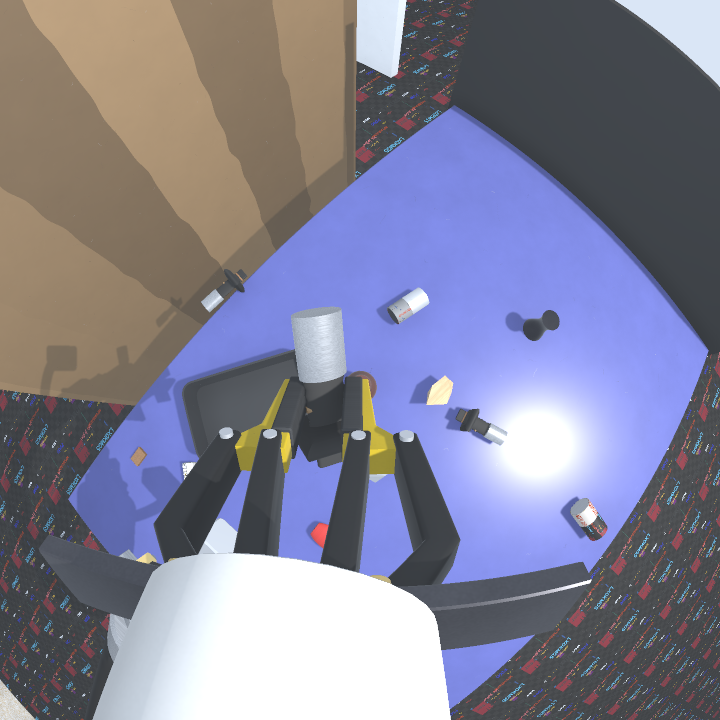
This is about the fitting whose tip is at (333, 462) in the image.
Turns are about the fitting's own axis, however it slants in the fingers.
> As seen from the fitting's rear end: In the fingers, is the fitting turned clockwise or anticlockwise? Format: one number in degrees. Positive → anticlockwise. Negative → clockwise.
+26

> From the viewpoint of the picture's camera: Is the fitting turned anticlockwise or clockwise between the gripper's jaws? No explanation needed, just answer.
anticlockwise

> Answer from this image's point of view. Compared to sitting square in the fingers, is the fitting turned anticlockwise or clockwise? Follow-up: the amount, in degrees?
26 degrees anticlockwise
